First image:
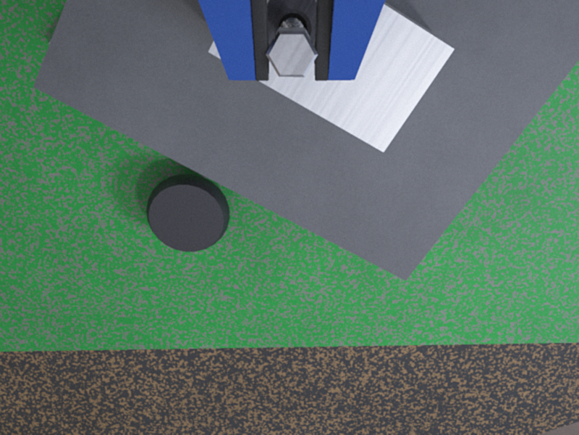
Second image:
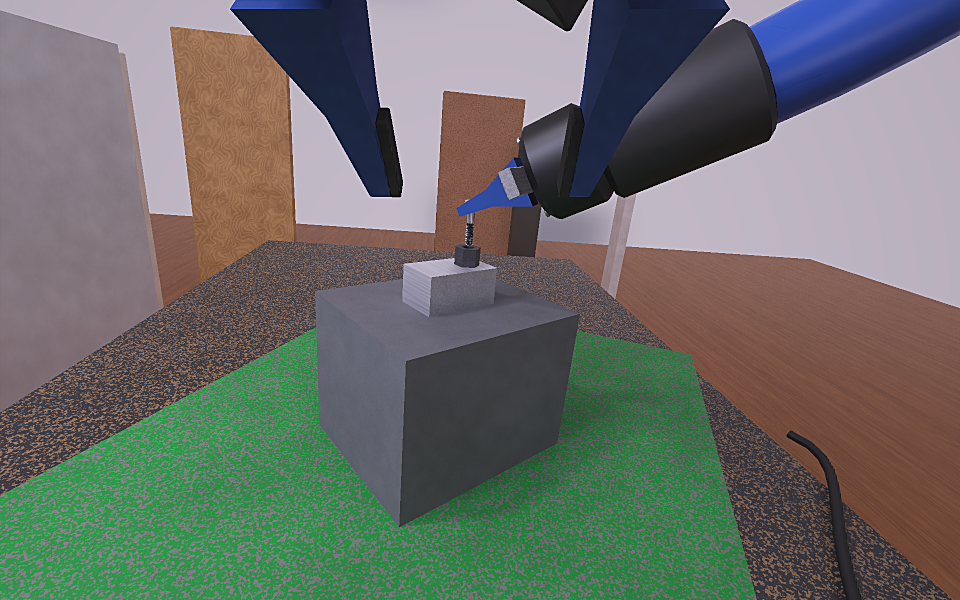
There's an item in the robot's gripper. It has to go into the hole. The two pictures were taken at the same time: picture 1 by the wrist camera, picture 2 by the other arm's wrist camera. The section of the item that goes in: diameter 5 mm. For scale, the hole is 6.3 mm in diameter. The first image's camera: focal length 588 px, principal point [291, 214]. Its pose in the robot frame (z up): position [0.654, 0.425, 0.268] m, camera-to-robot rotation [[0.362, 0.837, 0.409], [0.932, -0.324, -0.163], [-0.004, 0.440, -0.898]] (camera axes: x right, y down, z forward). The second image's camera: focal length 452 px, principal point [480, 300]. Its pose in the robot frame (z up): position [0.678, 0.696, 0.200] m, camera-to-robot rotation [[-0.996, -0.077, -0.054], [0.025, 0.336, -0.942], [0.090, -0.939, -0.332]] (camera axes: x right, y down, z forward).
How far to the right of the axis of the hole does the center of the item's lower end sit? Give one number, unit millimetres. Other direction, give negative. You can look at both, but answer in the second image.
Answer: 0.1
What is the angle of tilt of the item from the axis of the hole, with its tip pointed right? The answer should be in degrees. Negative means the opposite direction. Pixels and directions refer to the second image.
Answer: 0
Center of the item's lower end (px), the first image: [291, 29]
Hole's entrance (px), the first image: [292, 28]
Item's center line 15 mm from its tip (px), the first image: [291, 41]
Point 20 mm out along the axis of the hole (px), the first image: [292, 45]
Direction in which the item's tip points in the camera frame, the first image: [0.00, -0.44, 0.90]
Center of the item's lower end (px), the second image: [468, 244]
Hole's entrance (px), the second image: [468, 247]
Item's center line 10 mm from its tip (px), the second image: [469, 229]
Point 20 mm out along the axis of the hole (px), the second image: [470, 215]
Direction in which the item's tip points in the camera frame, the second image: [-0.09, 0.94, 0.34]
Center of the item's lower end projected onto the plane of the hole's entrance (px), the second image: [468, 246]
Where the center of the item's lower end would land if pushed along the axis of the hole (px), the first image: [291, 28]
